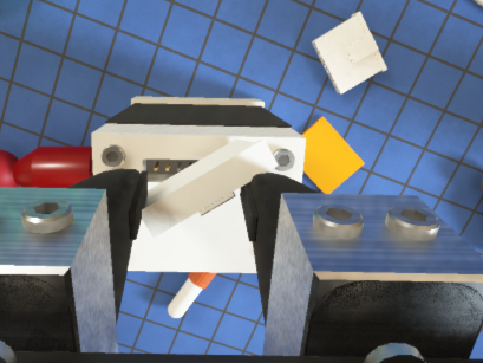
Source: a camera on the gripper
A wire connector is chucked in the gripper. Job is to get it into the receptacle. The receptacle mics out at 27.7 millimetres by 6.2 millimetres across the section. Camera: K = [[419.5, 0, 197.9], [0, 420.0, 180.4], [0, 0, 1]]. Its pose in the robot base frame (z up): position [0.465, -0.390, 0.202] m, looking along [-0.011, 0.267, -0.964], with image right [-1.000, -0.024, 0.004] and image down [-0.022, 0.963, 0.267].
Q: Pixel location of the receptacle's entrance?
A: (196, 171)

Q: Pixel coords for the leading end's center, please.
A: (196, 174)

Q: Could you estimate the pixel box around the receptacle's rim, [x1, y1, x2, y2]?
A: [141, 158, 250, 184]

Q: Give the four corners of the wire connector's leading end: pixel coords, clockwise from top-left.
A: (143, 192), (237, 138), (247, 157), (154, 211)

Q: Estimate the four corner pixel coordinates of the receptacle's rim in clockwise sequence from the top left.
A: (141, 158), (250, 161), (249, 184), (142, 182)

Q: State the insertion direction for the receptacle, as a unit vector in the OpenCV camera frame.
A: [0.00, -0.27, 0.96]

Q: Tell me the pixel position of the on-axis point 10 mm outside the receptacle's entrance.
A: (195, 182)

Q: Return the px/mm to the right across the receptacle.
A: 3.9

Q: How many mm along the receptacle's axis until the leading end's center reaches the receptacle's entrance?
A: Unclear from nearly end-on: about 0 to 9 mm. A side view would help.

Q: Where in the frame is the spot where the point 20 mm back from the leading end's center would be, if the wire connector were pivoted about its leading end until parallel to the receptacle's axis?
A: (195, 199)

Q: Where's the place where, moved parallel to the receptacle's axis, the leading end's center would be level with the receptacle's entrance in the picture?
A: (196, 171)

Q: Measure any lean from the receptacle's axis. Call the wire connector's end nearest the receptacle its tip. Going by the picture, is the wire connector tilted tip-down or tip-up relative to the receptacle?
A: tip-down

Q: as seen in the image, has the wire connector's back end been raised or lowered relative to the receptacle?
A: it's been raised.

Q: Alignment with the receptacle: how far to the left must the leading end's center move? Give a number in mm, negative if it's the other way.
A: 0.0

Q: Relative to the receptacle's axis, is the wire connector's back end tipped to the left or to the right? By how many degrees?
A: right, 6 degrees

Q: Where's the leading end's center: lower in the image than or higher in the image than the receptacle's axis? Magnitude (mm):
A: 0.0 mm

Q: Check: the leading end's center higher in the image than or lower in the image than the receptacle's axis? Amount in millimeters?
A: 0.0 mm

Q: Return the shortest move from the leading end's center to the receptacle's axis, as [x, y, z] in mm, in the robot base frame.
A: [0.0, 0.0, 0.0]

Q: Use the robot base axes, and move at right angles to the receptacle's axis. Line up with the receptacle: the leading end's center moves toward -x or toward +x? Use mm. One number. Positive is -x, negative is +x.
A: 0.0

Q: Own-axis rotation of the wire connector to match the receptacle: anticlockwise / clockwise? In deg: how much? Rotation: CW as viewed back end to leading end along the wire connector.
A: clockwise, 30 degrees

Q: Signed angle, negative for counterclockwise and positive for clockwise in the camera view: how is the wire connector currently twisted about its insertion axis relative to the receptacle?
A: -30°

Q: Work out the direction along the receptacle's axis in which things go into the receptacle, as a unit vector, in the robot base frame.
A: [0.00, 0.00, -1.00]

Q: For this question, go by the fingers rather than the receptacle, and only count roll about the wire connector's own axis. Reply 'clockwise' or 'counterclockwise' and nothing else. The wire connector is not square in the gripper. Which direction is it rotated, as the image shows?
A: counterclockwise

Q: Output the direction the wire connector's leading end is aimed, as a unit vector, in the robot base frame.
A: [0.11, 0.14, -0.98]
